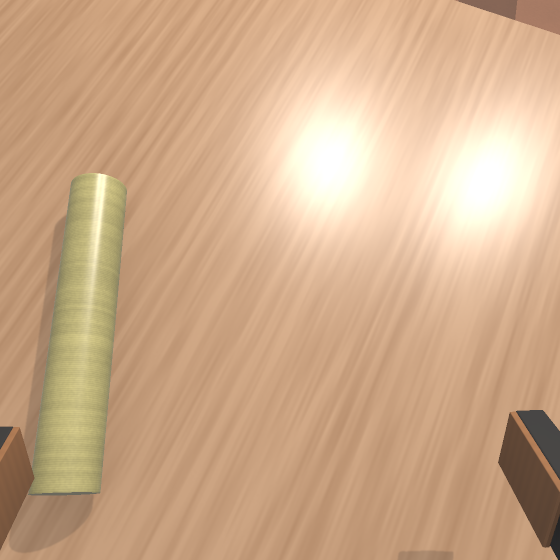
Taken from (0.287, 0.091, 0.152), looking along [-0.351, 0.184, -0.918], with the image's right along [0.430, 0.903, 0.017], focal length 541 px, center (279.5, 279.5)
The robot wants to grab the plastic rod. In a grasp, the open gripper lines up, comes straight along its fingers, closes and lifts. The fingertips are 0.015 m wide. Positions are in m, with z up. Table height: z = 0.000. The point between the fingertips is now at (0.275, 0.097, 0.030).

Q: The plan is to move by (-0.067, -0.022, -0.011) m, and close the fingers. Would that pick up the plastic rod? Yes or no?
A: No
